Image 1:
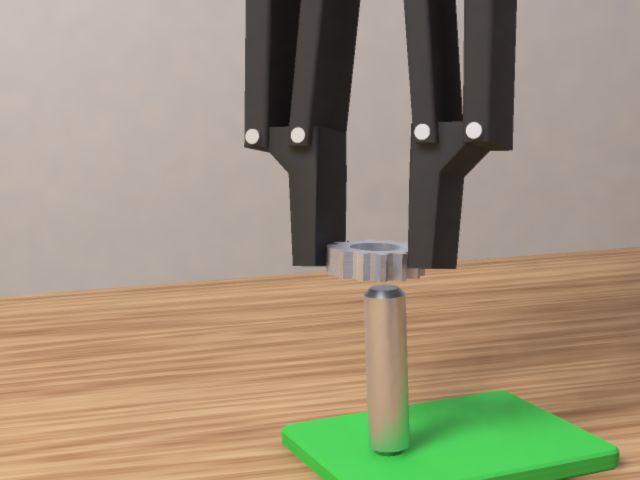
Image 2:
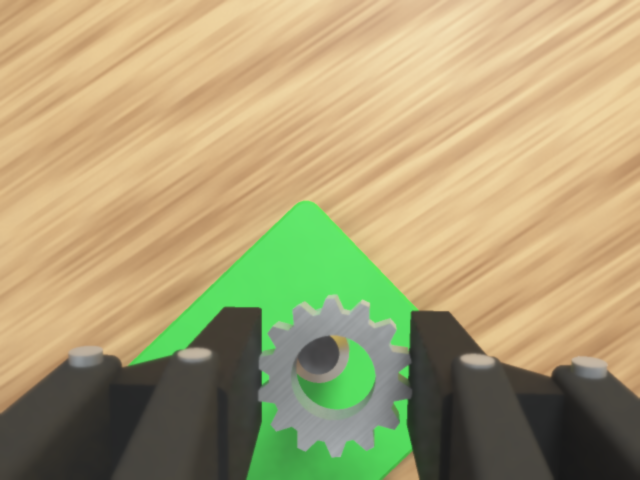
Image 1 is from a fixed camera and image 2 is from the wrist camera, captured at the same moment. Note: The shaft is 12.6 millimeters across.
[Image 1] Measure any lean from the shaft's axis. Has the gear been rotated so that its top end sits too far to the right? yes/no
yes

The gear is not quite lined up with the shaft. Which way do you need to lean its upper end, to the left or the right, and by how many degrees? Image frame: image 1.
To the left, 3°

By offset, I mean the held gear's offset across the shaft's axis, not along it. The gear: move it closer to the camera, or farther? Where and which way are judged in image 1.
Closer

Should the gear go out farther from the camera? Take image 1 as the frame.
No
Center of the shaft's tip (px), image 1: (384,287)
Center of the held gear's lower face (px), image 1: (375,273)
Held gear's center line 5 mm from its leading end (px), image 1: (375,256)
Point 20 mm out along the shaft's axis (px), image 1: (382,221)
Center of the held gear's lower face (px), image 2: (335,369)
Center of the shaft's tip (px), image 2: (318,353)
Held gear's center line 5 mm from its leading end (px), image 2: (334,374)
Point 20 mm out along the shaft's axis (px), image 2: (312,368)
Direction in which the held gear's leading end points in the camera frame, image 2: [0.09, -0.01, 1.00]
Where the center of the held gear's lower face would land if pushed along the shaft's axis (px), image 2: (336,366)
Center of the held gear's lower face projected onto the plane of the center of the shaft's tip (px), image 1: (375,285)

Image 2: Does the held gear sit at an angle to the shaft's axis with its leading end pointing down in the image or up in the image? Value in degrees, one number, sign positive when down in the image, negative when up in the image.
-2

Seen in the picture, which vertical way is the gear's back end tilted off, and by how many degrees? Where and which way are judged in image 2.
Down, 2°
